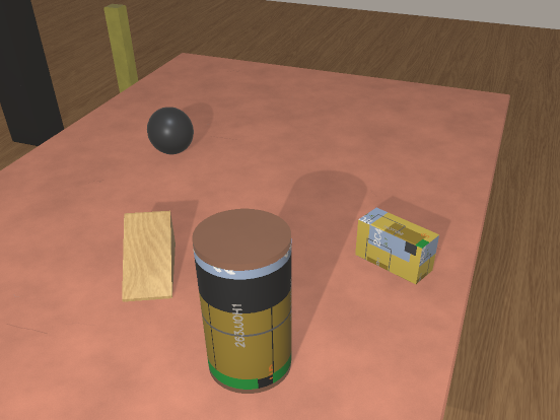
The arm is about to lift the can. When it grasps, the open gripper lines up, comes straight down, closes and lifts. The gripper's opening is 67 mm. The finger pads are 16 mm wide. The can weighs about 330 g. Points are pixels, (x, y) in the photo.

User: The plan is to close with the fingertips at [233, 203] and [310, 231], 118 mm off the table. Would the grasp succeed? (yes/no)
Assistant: no
